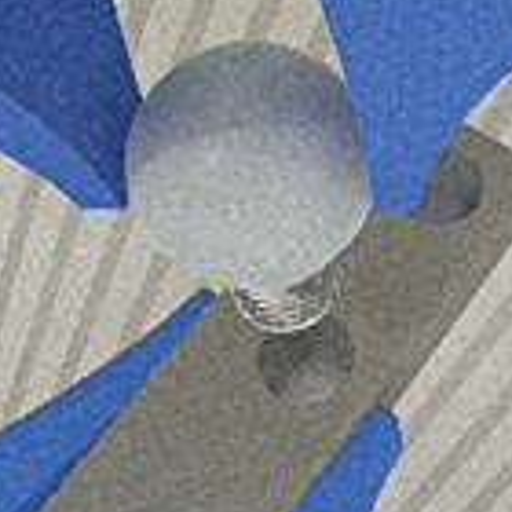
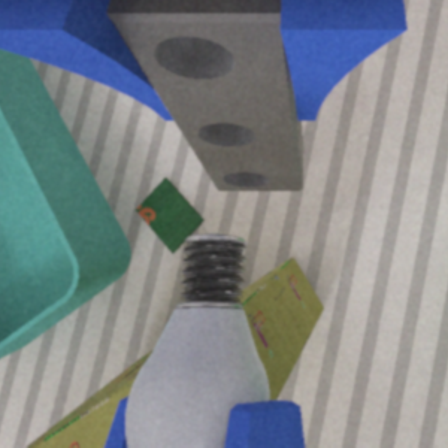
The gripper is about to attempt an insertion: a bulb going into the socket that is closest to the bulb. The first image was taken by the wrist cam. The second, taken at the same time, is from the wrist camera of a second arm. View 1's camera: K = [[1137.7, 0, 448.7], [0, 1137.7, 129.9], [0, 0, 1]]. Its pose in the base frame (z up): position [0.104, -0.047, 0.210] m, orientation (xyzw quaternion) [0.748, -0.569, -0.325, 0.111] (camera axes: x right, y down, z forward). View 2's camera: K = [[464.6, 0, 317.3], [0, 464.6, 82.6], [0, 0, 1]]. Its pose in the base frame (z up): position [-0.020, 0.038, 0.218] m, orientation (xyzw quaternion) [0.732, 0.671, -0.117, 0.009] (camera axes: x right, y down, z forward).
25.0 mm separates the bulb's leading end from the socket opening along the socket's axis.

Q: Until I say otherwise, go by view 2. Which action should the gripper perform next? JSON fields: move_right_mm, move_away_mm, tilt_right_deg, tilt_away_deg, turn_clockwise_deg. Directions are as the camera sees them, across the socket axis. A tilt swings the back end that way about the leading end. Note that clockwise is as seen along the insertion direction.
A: {"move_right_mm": 0.0, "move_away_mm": 0.0, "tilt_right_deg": 0, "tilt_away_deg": 0, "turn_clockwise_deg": 0}
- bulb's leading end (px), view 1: (286, 284)
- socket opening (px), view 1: (306, 355)
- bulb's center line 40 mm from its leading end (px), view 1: (239, 112)
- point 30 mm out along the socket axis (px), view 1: (281, 268)
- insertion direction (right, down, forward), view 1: [-0.01, 0.53, 0.85]
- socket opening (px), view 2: (227, 135)
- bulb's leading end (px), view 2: (216, 239)
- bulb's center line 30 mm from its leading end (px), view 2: (200, 404)
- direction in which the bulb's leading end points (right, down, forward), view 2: [0.00, -0.87, 0.49]
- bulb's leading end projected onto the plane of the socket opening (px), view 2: (227, 135)
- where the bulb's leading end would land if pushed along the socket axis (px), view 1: (306, 355)
